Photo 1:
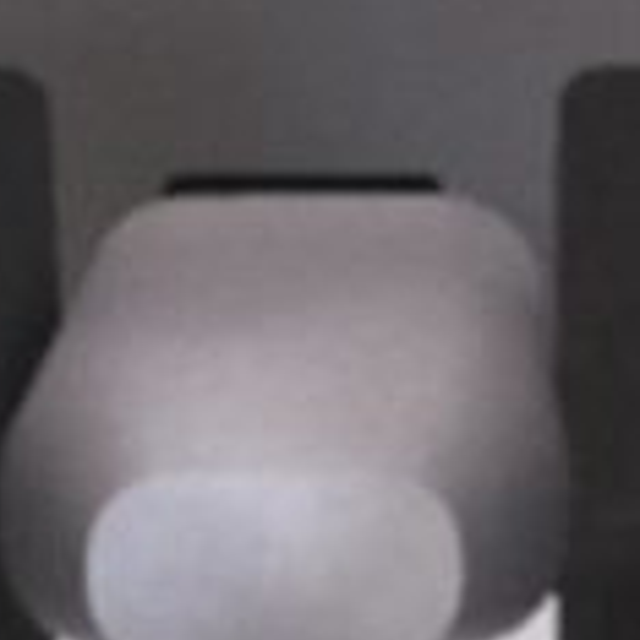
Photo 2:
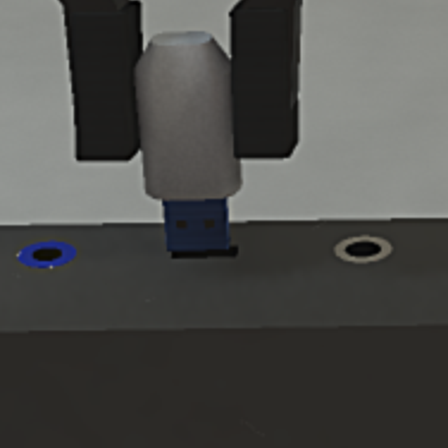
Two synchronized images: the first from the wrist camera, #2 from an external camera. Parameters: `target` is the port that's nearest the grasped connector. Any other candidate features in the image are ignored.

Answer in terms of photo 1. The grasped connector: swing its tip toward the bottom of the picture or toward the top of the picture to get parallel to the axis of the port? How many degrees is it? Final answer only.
0 degrees
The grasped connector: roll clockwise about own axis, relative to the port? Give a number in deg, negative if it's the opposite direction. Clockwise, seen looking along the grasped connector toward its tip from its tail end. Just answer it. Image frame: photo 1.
0
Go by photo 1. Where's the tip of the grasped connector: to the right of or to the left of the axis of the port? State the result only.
right
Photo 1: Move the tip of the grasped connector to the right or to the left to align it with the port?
left
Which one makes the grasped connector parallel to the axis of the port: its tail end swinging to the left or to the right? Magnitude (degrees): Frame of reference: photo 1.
1 degree left
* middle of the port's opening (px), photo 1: x=302, y=230
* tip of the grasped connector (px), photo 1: x=325, y=244
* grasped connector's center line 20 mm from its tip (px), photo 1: x=307, y=364
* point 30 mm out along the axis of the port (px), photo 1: x=250, y=425
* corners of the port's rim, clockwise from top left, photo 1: x=162, y=174, x=442, y=174, x=442, y=287, x=163, y=287
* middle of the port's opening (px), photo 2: x=204, y=252
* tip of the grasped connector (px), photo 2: x=198, y=245
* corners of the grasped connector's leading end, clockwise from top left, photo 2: x=168, y=241, x=230, y=239, x=229, y=250, x=166, y=252
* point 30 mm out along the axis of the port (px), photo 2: x=195, y=108
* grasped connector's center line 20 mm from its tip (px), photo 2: x=190, y=150
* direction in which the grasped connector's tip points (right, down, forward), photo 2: [0.05, 0.91, 0.42]
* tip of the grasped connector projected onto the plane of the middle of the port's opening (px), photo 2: x=199, y=251
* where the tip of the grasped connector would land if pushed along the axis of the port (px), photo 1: x=327, y=238
